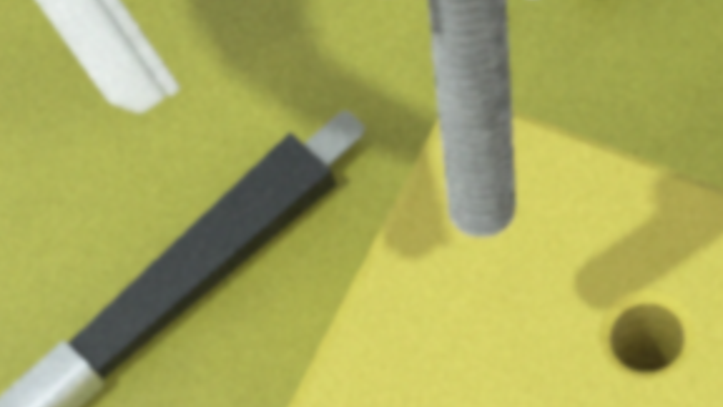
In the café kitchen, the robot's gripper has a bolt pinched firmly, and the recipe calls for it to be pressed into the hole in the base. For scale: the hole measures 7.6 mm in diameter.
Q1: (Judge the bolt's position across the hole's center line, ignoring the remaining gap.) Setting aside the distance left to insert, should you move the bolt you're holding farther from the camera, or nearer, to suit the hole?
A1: Nearer
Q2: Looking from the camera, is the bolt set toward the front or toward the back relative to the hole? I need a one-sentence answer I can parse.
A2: It is set toward the back.
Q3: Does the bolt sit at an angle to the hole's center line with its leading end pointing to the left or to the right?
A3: left
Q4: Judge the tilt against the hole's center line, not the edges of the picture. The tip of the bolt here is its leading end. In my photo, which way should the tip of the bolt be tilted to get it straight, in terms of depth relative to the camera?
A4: Away from the camera
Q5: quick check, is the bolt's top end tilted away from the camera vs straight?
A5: yes
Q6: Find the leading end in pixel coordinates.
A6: (482, 210)
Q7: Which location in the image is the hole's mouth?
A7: (647, 334)
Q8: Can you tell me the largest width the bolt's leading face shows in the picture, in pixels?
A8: 66
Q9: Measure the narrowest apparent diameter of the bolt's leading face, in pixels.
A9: 56
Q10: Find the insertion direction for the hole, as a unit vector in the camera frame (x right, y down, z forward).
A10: [0.09, 0.32, 0.94]
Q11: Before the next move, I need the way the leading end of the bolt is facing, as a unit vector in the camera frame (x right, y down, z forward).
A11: [0.03, 0.45, 0.90]
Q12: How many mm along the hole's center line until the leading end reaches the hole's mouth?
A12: 26.1 mm
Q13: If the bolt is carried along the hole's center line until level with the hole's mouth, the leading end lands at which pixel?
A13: (511, 323)
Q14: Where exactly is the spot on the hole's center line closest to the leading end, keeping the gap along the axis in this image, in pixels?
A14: (639, 222)
